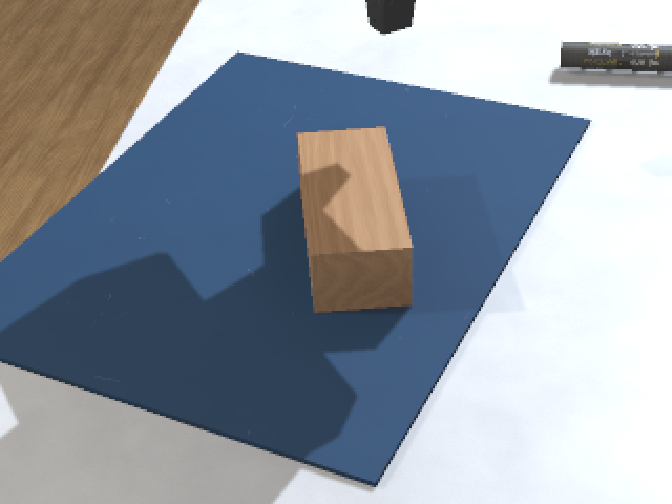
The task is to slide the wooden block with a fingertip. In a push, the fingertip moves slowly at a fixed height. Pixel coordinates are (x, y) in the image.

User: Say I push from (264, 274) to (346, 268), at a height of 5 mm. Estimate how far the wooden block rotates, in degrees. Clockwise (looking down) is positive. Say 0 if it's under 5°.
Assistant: -25
